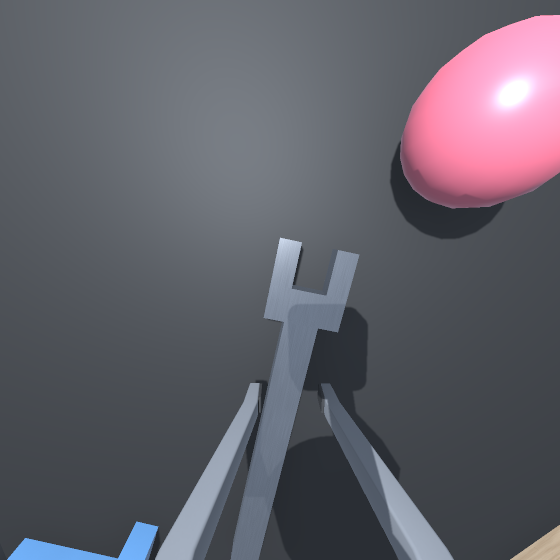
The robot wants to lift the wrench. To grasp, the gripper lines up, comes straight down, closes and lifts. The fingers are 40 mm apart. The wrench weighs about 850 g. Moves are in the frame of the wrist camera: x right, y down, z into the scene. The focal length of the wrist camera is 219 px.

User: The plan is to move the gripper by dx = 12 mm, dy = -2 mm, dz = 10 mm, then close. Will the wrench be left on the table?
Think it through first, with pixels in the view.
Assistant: Open fingertips: (278, 380) and (330, 380)
Their height above the table: 5 mm
Way in: a finger hits the wrench at (278, 381).
Answer: Yes

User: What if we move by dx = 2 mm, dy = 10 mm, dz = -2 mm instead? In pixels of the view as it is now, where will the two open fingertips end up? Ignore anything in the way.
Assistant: (265, 405) and (321, 405)

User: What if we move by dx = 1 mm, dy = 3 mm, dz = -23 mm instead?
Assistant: (260, 414) and (325, 414)
